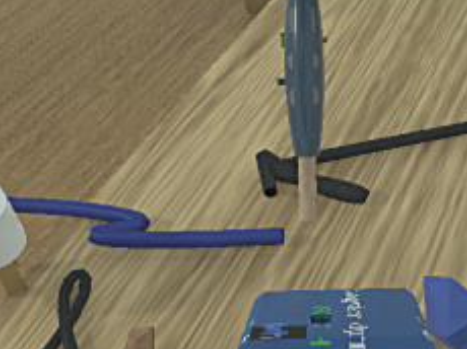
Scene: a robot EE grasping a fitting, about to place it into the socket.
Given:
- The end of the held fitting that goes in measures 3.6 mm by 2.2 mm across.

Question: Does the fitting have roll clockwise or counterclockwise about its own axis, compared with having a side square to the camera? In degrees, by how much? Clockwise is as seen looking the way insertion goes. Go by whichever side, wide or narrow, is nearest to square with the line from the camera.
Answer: Hard to tell from this view: somewhere between 19° clockwise and 15° counterclockwise. I'd look again from closer, or from another side.
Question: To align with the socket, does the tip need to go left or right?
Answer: Right
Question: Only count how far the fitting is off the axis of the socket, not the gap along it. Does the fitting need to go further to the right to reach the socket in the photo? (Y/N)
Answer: Y
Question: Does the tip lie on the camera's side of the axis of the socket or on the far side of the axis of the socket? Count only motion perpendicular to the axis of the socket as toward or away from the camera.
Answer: Far side
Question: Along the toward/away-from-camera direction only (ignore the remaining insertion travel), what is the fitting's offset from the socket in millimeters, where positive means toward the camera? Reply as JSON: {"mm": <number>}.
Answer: {"mm": -4.0}
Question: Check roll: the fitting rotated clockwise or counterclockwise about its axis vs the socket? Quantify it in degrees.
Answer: Hard to tell from this view: somewhere between 22° clockwise and 12° counterclockwise. A closer look or another angle would help.
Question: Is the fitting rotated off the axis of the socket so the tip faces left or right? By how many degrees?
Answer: 0°
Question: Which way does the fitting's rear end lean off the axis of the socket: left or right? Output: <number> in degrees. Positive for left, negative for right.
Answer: 0
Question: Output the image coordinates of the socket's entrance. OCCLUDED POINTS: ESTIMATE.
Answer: [320, 318]
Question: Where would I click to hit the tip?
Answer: [308, 218]
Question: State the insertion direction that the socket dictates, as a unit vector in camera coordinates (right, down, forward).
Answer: [0.02, 0.99, 0.13]
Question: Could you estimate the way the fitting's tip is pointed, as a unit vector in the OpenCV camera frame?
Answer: [0.02, 0.99, 0.13]
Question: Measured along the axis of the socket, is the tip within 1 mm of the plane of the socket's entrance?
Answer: No
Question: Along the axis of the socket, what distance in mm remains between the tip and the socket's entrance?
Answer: 11.9 mm
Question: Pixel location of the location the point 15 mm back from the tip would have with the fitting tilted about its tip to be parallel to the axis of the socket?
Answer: [305, 99]
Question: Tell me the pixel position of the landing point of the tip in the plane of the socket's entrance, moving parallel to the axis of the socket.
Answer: [310, 308]
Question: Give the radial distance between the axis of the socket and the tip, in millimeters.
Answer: 4.2
